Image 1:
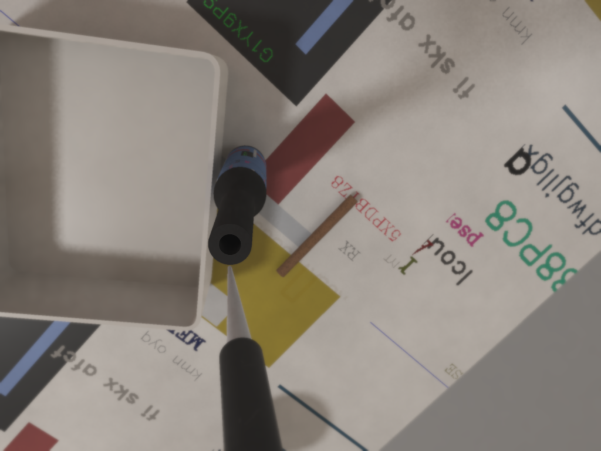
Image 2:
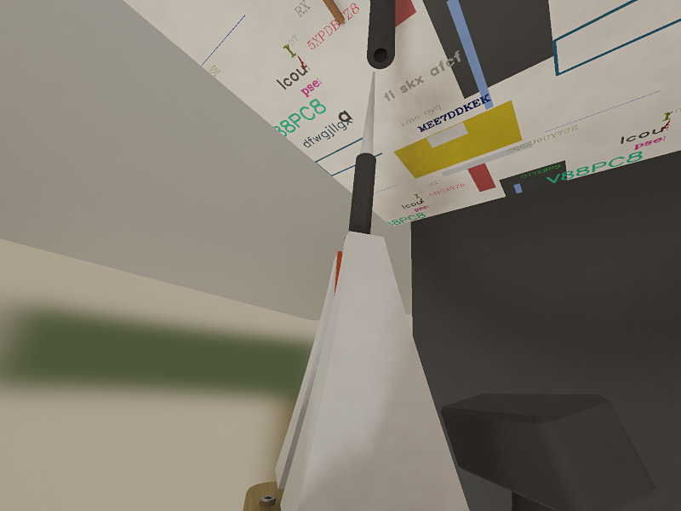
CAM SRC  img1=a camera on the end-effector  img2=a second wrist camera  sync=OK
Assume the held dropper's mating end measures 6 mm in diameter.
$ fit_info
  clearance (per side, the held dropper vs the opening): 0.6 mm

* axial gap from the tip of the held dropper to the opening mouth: 12.6 mm
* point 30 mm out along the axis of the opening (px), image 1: (222, 282)
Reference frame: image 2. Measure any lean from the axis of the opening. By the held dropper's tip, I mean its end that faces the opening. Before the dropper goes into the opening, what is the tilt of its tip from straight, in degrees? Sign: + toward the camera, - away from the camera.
+6°
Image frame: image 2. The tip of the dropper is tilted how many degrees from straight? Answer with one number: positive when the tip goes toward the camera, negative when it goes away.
+6°
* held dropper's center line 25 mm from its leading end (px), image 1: (234, 305)
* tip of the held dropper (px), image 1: (229, 267)
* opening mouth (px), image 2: (380, 55)
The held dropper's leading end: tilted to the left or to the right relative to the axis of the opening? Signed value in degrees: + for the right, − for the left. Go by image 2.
2
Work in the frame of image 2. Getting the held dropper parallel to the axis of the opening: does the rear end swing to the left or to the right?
right
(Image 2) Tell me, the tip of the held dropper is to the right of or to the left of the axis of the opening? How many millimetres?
3.0 mm left
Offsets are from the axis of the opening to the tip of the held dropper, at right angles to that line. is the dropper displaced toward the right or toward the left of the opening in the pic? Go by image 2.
toward the left
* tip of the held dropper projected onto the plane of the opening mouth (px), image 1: (232, 252)
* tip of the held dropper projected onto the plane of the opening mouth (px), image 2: (374, 55)
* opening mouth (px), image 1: (230, 244)
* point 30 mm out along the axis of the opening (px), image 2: (379, 98)
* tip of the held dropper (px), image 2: (373, 72)
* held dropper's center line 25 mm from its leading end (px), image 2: (370, 114)
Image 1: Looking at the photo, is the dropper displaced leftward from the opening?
No
